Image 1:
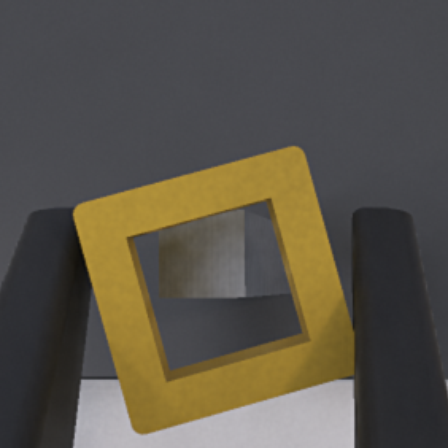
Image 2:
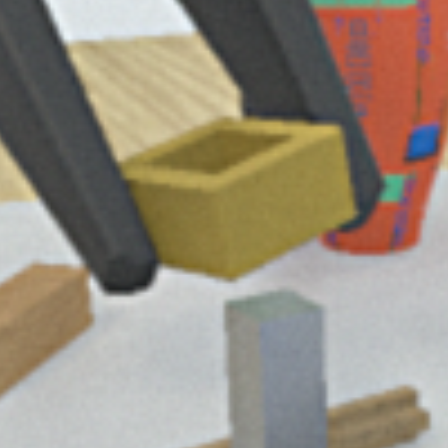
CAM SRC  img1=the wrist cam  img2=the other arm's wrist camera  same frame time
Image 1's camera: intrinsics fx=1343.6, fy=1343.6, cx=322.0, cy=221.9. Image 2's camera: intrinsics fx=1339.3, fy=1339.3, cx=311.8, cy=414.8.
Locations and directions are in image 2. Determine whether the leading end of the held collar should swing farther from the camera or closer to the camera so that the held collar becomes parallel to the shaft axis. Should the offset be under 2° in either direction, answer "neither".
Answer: closer
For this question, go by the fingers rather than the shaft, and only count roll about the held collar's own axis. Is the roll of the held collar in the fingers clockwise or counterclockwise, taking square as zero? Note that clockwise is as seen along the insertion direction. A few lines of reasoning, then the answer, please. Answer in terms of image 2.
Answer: Across its leading end, its midline runs from (171, 270) to (296, 205)
Square in the fingers, that would run from (157, 266) to (310, 209)
So it's rolled about 15° counterclockwise
So: counterclockwise
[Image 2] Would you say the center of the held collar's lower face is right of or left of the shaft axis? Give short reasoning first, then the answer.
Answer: Leading end at (236, 237), shaft at (273, 304)
Gap along the axis ≈ 9.2 mm
Pushed straight on, it lands at (239, 302)
Its miss has a component of 34.6 px left
Scale that way ≈ 7.38 px/mm
Offset = 34.6 / 7.38 = 4.7 mm
So: left
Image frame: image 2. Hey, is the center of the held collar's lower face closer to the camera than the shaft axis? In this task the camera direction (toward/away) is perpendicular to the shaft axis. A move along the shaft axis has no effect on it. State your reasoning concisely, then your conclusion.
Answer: Leading end at (236, 237), shaft at (273, 304)
Gap along the axis ≈ 9.2 mm
Pushed straight on, it lands at (239, 302)
Its miss has a component of 3.9 px farther from the camera
Scale that way ≈ 2.49 px/mm
Offset = 3.9 / 2.49 = 1.6 mm
So: no
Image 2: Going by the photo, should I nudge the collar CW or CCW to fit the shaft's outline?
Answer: Nudge it 15° CW.
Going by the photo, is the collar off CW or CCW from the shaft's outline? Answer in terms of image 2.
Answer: It's off 15° CCW.
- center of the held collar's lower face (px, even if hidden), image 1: (218, 285)
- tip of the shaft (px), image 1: (201, 253)
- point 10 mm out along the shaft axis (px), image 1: (185, 252)
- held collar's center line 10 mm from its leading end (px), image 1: (218, 288)
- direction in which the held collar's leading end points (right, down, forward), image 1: [-0.08, 0.01, 1.00]
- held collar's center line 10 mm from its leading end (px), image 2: (220, 165)
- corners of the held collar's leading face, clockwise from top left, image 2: (114, 258), (238, 197), (359, 215), (233, 283)
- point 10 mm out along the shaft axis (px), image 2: (271, 233)
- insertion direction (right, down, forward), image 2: [0.02, 0.91, 0.41]
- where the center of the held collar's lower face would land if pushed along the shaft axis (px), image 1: (230, 285)
